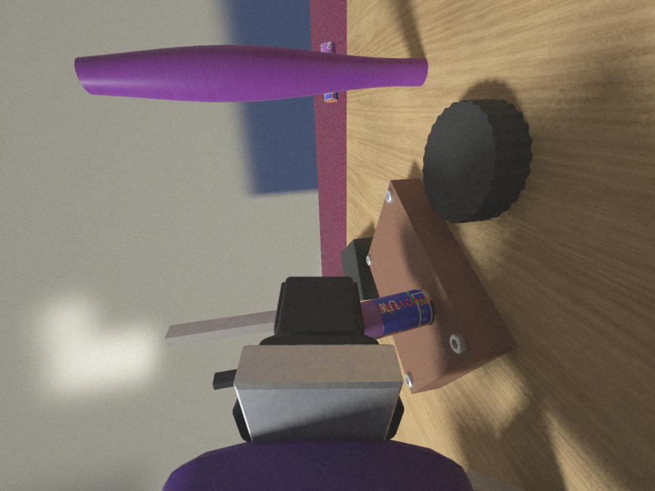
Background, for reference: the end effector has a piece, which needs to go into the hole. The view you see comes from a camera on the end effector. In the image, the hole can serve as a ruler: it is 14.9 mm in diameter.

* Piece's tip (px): (421, 306)
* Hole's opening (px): (425, 306)
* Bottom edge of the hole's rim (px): (429, 325)
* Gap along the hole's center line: 4.8 mm
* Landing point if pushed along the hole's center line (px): (432, 305)
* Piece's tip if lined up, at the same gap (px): (414, 308)
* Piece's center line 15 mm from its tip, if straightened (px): (385, 312)
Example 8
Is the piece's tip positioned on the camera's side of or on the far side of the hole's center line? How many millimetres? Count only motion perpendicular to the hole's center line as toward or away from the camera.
6.5 mm to the camera's side
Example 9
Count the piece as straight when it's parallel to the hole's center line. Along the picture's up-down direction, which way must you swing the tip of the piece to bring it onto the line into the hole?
Downward
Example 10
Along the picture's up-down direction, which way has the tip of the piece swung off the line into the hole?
Upward
